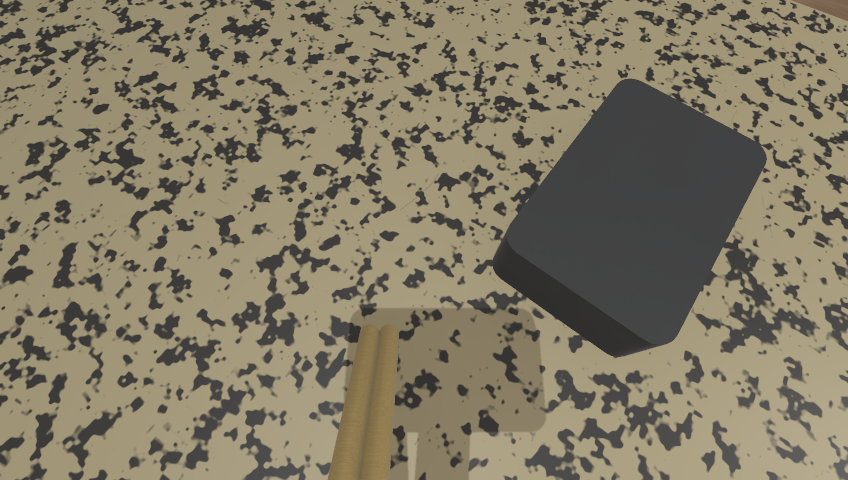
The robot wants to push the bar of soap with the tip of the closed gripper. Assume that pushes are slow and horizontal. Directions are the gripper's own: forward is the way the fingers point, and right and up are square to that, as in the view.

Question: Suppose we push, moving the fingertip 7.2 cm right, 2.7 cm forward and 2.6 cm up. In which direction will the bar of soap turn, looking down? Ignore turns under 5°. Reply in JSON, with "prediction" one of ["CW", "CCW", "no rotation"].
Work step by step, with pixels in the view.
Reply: The push goes from [380, 334] to [609, 220].
In the view, it goes mostly right.
The center of mass is at [624, 210].
The push's line passes through the center of mass.
Pushing right, through the center of mass, slides it with almost no turn.
Answer: {"prediction": "no rotation"}

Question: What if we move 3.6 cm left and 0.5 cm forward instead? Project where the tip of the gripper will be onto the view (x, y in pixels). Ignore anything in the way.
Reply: [256, 324]

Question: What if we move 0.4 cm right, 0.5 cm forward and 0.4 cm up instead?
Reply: [394, 313]

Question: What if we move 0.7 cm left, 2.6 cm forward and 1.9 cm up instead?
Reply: [365, 235]

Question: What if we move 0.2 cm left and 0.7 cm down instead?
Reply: [374, 354]
